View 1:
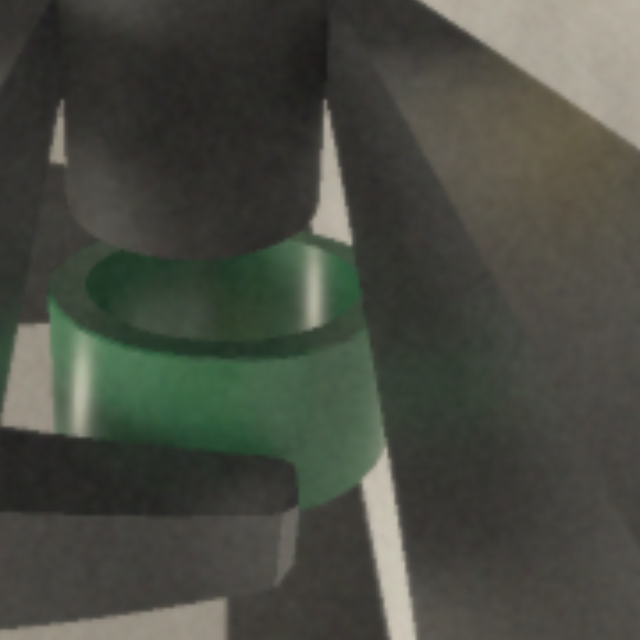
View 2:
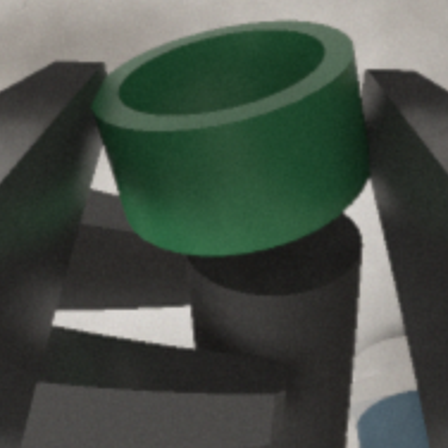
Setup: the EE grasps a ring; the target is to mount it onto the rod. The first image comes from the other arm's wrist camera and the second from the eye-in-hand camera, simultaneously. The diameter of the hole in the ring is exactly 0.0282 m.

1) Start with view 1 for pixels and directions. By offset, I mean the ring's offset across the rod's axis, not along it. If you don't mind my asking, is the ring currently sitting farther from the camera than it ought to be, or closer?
closer
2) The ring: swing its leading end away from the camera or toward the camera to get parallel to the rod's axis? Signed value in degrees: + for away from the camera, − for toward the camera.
-10
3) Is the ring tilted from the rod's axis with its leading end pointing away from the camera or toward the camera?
Away
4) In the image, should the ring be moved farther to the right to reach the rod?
No
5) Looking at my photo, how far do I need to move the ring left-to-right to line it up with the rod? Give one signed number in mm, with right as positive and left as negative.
-3.2 mm
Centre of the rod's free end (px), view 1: x=193, y=194
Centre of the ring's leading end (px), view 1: x=223, y=280
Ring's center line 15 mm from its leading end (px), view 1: x=221, y=405
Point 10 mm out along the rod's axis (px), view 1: x=192, y=275
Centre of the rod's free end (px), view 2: x=273, y=239
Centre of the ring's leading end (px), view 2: x=246, y=180
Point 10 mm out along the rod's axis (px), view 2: x=272, y=180
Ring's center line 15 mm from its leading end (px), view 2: x=224, y=85
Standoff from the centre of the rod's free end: 8.3 mm
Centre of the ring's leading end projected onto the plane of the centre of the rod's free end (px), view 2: x=248, y=228
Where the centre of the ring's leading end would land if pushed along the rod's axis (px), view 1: x=224, y=211
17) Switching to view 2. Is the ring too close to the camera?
No.
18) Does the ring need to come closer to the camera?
Yes.
